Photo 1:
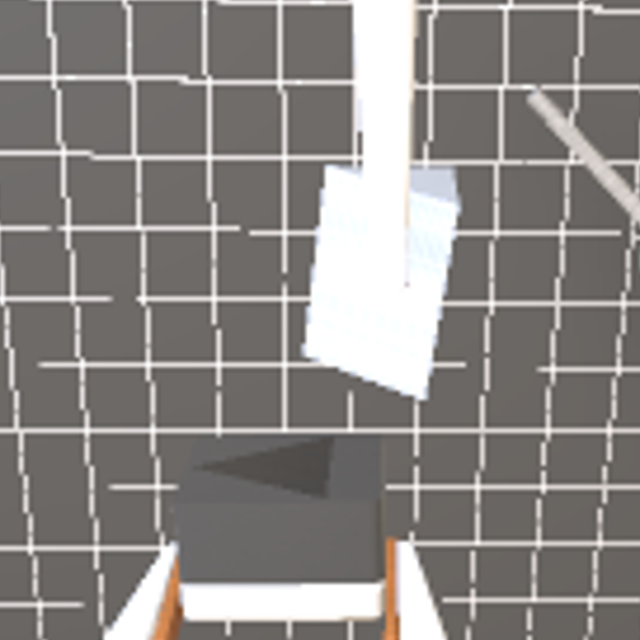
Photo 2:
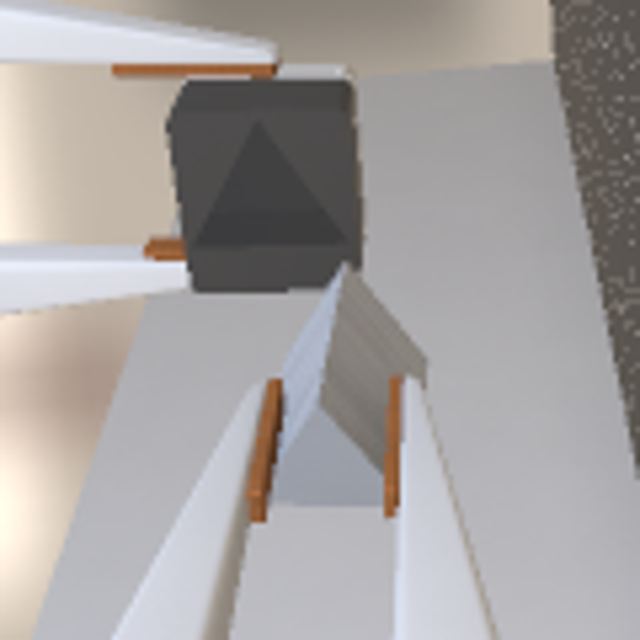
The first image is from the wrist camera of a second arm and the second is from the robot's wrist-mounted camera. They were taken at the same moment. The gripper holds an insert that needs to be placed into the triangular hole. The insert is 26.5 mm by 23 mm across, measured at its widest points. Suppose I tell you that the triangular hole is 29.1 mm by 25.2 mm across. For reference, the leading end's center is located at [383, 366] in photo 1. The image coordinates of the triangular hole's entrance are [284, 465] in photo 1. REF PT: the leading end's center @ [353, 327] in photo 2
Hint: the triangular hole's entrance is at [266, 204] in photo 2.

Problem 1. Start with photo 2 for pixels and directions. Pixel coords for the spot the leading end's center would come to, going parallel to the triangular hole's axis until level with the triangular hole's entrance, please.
[357, 289]
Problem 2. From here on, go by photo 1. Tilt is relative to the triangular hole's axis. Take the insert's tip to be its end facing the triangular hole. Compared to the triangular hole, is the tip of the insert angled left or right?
Left.
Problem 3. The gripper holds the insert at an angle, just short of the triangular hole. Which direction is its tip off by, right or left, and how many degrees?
Left, 9.0 degrees
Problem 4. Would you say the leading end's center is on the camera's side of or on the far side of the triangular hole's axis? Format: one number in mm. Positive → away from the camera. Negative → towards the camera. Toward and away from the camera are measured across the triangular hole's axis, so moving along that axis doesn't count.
14.1
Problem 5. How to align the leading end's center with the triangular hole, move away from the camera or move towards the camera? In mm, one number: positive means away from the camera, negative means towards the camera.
-14.1
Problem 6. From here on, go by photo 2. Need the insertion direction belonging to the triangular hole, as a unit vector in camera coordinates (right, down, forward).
[-0.03, -0.51, 0.86]
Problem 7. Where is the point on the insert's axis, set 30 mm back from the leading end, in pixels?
[331, 446]
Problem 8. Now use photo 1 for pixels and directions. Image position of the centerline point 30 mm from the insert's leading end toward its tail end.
[407, 211]
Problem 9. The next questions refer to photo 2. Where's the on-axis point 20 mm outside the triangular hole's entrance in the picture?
[253, 256]
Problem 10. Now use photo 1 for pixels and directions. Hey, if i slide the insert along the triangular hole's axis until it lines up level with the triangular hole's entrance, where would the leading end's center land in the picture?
[384, 433]
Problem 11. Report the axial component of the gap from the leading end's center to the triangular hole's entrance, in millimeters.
13.8 mm
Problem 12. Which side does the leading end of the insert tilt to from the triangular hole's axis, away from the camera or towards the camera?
Away
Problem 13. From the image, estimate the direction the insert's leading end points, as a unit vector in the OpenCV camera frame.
[-0.15, 0.87, 0.47]
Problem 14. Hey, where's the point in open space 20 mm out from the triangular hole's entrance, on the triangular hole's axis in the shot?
[278, 361]
